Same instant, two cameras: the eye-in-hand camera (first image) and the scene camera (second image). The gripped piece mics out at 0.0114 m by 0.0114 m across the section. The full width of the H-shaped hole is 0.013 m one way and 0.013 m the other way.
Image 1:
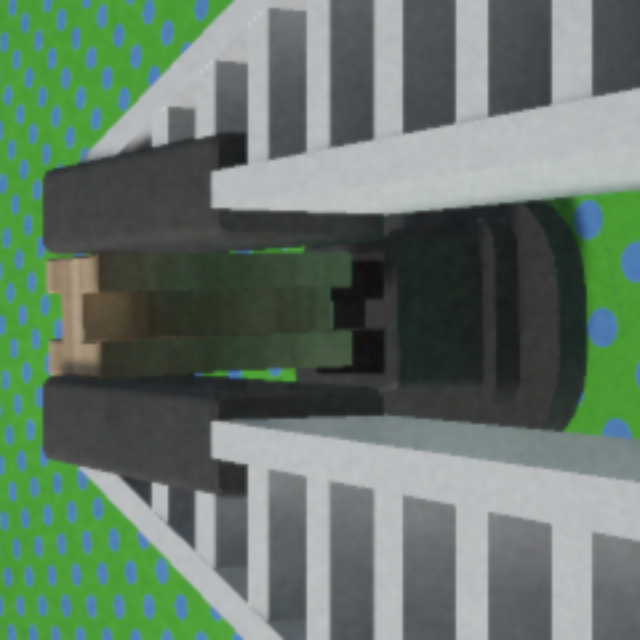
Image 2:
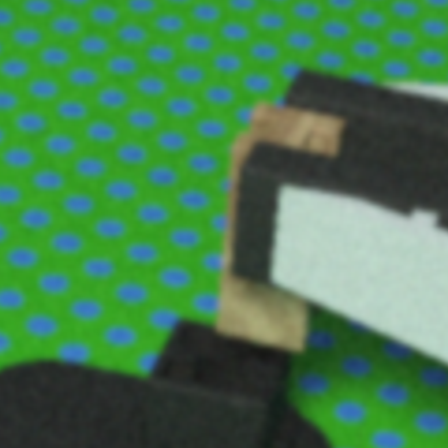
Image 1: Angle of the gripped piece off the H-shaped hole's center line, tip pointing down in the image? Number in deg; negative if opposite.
-1.6
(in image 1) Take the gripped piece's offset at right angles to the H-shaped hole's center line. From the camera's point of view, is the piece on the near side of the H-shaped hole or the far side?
The near side.
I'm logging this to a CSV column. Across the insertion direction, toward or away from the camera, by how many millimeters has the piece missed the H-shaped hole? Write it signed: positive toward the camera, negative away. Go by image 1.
6.0
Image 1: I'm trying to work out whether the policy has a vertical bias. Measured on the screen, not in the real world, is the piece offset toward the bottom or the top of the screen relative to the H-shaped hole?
Top
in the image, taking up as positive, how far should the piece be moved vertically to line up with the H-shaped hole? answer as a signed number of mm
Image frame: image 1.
-0.7 mm
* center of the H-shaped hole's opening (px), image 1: (348, 314)
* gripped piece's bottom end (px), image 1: (320, 308)
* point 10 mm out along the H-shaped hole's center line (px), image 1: (270, 314)
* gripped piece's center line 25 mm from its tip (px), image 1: (103, 315)
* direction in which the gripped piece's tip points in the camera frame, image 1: [0.91, -0.03, 0.42]
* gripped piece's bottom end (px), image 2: (271, 318)
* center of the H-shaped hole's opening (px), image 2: (221, 359)
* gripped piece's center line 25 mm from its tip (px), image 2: (287, 155)
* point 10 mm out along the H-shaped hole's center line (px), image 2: (227, 296)
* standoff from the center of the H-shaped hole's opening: 0.77 cm
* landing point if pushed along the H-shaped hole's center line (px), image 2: (265, 367)
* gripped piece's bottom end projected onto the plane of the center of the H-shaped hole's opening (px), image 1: (381, 308)
